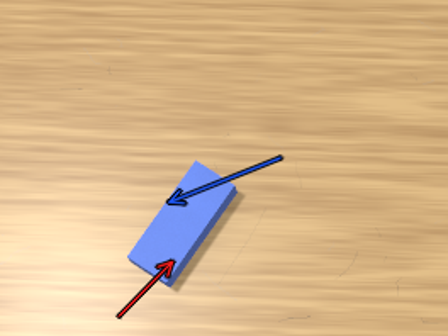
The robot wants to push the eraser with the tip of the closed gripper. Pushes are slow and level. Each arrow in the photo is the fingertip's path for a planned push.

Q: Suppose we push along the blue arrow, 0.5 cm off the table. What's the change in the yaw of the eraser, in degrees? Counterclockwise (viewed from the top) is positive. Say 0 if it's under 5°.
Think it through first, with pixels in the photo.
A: The push goes from [280, 157] to [169, 202].
In the photo, it goes mostly left.
The center of mass is at [183, 224].
The push's line passes above the center of mass.
Pushing left, above the center of mass, turns it counterclockwise.
Answer: 32
